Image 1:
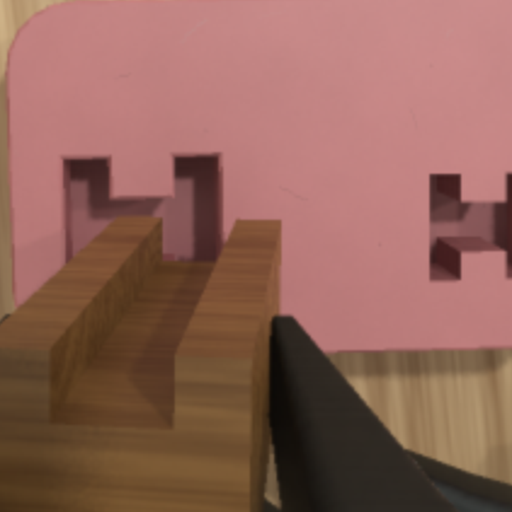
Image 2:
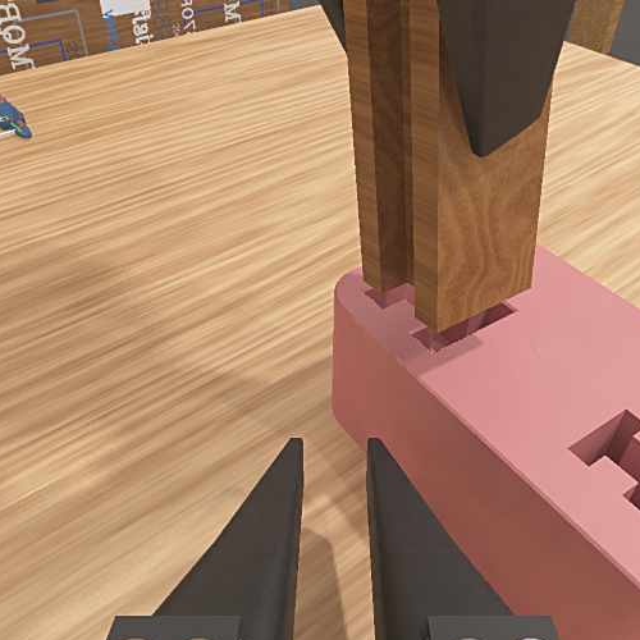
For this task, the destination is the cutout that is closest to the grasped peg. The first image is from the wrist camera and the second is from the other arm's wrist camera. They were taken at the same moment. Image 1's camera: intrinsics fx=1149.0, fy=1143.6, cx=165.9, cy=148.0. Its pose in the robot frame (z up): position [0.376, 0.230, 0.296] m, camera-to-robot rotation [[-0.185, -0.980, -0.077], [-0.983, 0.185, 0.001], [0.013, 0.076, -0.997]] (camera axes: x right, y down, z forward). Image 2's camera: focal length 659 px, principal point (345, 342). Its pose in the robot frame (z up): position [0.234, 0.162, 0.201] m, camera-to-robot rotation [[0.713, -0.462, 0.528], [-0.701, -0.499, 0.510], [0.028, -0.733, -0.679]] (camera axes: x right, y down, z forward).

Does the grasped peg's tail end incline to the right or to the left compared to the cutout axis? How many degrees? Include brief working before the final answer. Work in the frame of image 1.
Tip at (198, 298)
50 mm back along its center line: (154, 392)
If it were straight, that would be at (215, 382)
The difference has a component of 60.5 px to the left
At about 8.21 px/mm, that's 60.5 / 8.21 = 7.4 mm
Its tail end leans asin(7.4 / 50) = 9° that way, so its tip points to the right
Answer: 9° left
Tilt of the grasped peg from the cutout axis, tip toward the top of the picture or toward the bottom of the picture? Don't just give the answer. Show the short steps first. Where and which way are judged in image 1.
Tip at (198, 298)
50 mm back along its center line: (154, 392)
If it were straight, that would be at (215, 382)
The difference has a component of 11.3 px toward the bottom of the picture
At about 8.02 px/mm, that's 11.3 / 8.02 = 1.4 mm
Its tail end leans asin(1.4 / 50) = 2° that way, so its tip points toward the top of the picture
Answer: Up
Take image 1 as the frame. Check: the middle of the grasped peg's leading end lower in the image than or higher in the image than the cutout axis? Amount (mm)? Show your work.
Tip at (198, 298), cutout at (142, 235)
Gap along the axis ≈ 14.7 mm
Pushed straight in, it lands at (195, 281)
Its miss has a component of 46.2 px toward the bottom of the picture
Scale that way ≈ 5.55 px/mm
Offset = 46.2 / 5.55 = 8.3 mm
Answer: 8.3 mm lower
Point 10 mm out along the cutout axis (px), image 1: (142, 243)
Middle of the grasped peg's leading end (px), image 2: (444, 284)
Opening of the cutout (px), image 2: (438, 300)
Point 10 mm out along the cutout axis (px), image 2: (443, 268)
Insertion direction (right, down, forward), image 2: [-0.03, 0.73, 0.68]
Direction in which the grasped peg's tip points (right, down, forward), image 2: [0.08, 0.80, 0.60]
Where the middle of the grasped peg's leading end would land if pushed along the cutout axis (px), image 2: (437, 332)
